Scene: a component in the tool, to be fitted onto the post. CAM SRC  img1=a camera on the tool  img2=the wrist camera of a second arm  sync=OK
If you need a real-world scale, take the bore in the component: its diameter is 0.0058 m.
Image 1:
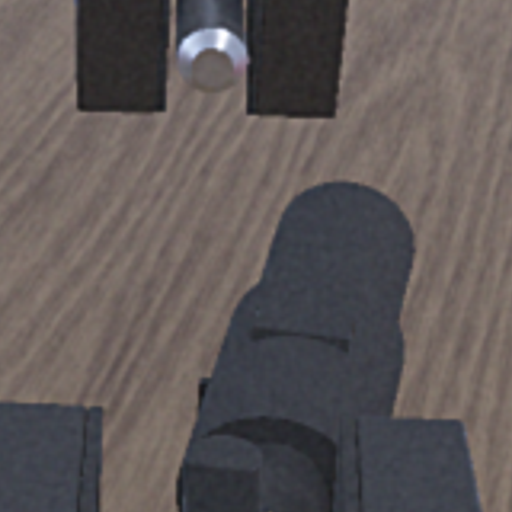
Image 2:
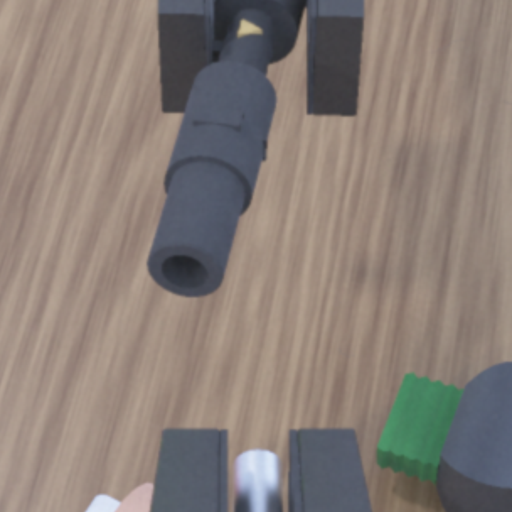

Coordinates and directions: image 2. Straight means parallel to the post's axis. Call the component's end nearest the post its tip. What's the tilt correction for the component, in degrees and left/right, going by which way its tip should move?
11° right
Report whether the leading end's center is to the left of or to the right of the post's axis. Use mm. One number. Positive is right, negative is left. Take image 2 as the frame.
-8.6
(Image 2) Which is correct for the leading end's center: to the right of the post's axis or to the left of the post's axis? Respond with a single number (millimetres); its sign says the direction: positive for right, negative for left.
-8.6
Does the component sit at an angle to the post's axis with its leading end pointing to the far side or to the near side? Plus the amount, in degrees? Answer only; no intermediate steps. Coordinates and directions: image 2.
0°
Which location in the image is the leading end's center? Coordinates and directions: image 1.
(345, 242)
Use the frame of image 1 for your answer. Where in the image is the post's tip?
(212, 66)
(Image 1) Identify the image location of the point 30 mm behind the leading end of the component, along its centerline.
(279, 474)
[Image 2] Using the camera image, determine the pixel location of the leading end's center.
(184, 271)
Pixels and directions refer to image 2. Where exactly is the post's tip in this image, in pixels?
(257, 457)
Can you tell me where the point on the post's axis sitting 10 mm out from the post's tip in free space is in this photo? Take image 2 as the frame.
(256, 386)
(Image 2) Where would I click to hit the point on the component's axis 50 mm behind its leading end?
(257, 16)
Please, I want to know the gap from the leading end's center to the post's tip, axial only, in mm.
27.8 mm
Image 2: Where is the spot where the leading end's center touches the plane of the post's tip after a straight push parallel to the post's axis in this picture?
(180, 457)
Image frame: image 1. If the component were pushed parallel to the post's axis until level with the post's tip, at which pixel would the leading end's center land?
(325, 70)
